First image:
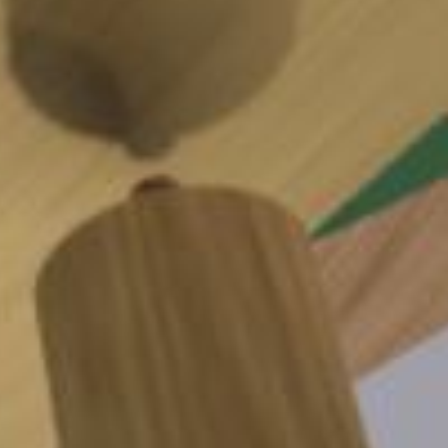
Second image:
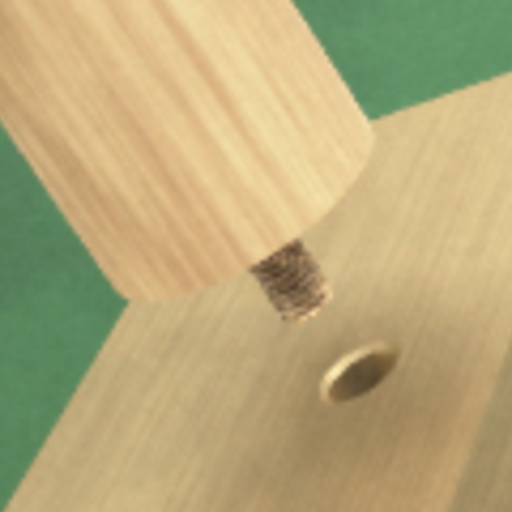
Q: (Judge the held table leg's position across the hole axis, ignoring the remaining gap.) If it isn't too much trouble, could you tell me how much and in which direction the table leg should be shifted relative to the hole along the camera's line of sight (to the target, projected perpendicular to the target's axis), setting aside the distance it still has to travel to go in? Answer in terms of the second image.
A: 11.6 mm toward the camera
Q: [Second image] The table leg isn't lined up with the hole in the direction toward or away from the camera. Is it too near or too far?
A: Too far
